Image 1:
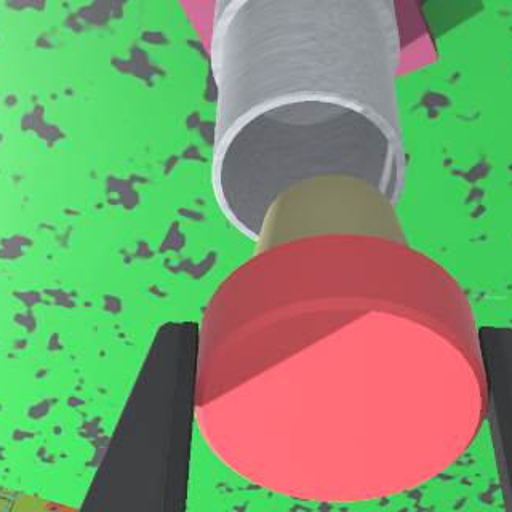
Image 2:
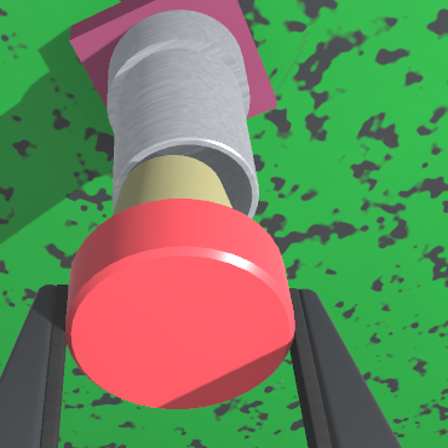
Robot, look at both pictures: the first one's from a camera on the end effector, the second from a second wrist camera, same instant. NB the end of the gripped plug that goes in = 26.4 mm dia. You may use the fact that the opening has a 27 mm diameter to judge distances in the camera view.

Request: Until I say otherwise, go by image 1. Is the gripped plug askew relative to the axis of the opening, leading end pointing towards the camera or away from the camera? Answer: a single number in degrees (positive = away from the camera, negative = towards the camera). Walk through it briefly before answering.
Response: If it were straight, the gripped plug would be seen about 37° from end-on
It's seen about 37° from end-on
Its back end leans 37 - 37 = 0°
So: 0
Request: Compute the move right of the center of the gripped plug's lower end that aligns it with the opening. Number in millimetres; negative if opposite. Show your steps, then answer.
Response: Leading end at (329, 230), opening at (308, 178)
Gap along the axis ≈ 6.5 mm
Pushed straight in, it lands at (328, 205)
Its miss has a component of 19.1 px right
Scale that way ≈ 6.48 px/mm
Offset = 19.1 / 6.48 = 2.9 mm
So: -2.9
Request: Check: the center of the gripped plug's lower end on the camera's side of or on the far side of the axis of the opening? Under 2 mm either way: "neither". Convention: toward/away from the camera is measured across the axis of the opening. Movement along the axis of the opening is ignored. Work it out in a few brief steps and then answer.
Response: Image 1: leading end at (329, 230), opening at (308, 178)
Image 2: leading end at (170, 199), opening at (185, 201)
Let g be the gap along the axis, d the offset away from image 1's camera, and s the offset to the right in image 1
s ≈ 2.9 mm
In image 1 it looks 8.1 mm out along the axis: 0.56 g + 0.83 d - 0.01 s = 8.1
In image 2 it looks -0.6 mm out along the axis: 0.59 g - 0.81 d - 0.04 s = -0.6
Solving: g = 6.6 mm, d = 5.4 mm
So: Far side
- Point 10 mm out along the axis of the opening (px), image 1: (309, 216)
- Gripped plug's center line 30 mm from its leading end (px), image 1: (337, 366)
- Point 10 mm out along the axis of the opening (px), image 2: (187, 231)
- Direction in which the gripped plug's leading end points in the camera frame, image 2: [0.06, -0.67, 0.74]
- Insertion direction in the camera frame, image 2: [0.06, -0.67, 0.74]
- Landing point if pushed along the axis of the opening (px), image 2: (169, 180)
